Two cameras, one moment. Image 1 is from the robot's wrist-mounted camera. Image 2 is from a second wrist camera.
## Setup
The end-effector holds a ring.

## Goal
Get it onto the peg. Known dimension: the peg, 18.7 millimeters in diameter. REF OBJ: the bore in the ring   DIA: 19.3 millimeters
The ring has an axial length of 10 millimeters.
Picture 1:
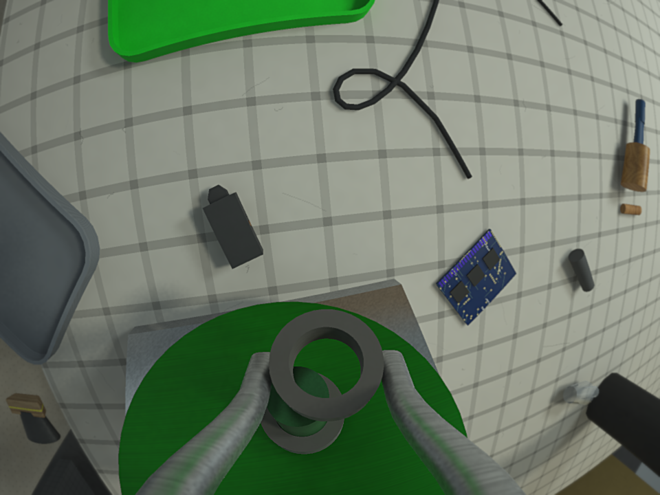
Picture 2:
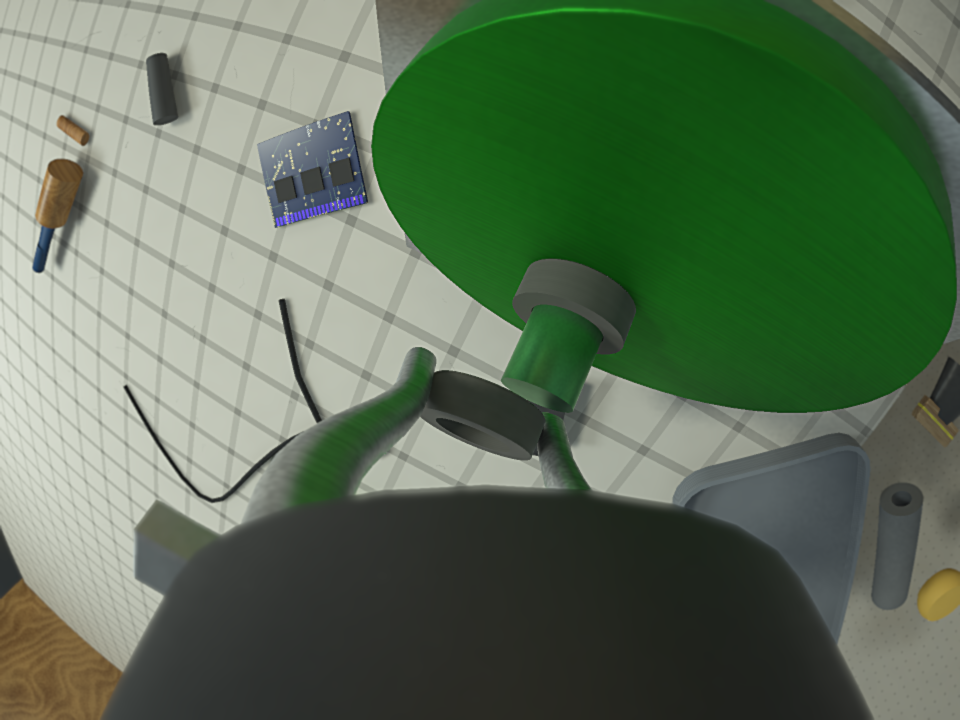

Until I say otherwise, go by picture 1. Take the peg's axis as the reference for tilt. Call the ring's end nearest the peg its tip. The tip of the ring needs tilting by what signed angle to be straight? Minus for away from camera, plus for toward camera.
+6°

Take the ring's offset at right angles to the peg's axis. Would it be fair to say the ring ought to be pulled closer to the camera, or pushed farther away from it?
pulled

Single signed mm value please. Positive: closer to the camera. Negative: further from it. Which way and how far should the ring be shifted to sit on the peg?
5

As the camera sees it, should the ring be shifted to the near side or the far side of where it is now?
the near side

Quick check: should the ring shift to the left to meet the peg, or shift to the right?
It should shift to the left.

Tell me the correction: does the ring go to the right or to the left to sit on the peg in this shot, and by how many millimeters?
To the left, 10 millimeters

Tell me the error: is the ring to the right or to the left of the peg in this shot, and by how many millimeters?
To the right, 10 millimeters
